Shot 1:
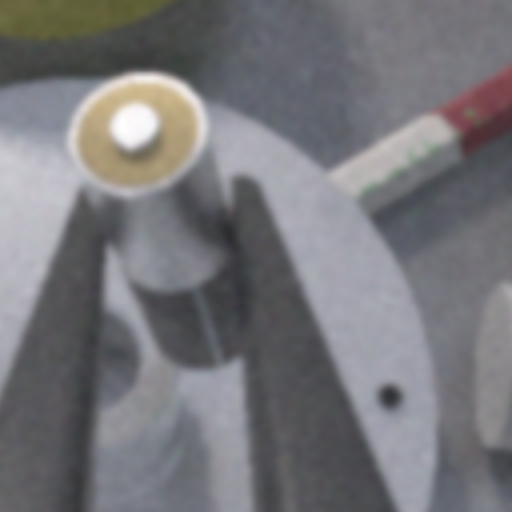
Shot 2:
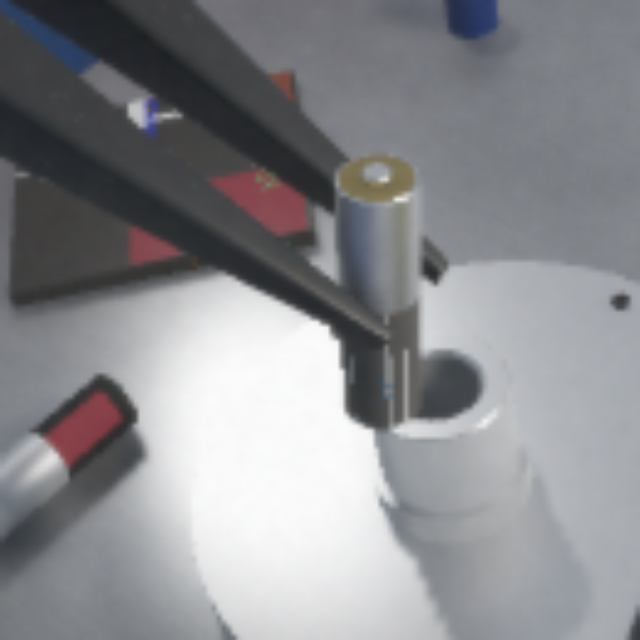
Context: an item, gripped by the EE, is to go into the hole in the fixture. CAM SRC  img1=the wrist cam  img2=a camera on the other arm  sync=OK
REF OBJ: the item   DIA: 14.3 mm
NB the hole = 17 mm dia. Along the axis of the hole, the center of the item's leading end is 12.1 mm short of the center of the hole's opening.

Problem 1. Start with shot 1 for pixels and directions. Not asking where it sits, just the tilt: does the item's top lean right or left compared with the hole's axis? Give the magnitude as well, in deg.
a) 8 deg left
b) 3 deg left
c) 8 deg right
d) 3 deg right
a

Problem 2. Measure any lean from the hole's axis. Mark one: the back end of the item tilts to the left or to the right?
left

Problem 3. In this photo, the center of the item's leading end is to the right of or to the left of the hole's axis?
right

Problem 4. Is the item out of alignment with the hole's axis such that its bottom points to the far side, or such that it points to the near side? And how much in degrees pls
4 deg to the near side

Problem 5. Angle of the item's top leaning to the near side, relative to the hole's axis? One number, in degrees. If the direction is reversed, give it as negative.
-4

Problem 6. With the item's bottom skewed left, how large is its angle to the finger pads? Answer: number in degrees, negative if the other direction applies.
-9
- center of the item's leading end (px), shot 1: (202, 324)
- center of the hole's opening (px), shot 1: (84, 358)
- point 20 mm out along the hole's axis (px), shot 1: (73, 310)
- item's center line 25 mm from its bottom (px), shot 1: (174, 242)
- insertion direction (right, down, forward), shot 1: [0.09, 0.44, 0.89]
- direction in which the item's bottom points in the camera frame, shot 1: [0.24, 0.48, 0.84]
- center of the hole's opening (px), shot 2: (436, 385)
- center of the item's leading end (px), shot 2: (381, 405)
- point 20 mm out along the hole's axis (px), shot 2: (422, 311)
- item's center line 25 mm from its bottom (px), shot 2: (379, 297)
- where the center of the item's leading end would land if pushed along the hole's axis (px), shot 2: (391, 448)
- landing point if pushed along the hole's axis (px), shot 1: (200, 352)

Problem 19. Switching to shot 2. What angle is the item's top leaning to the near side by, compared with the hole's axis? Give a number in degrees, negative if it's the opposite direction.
-4

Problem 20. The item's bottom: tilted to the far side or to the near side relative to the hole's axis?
near side
